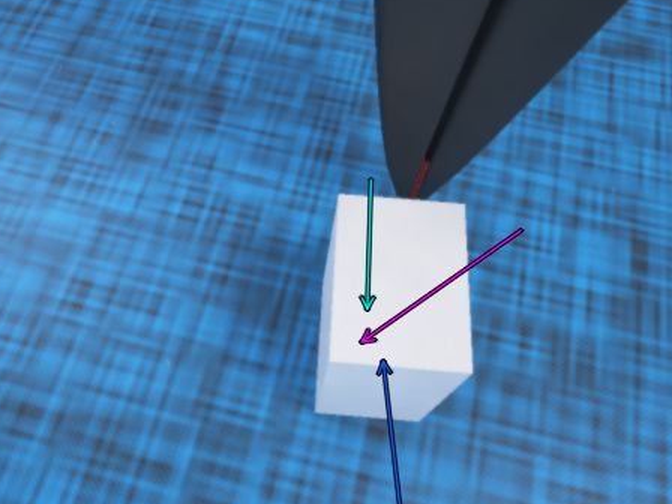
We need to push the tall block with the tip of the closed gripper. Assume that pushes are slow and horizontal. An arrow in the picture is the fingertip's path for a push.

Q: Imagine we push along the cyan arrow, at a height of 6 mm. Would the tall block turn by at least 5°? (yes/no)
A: no
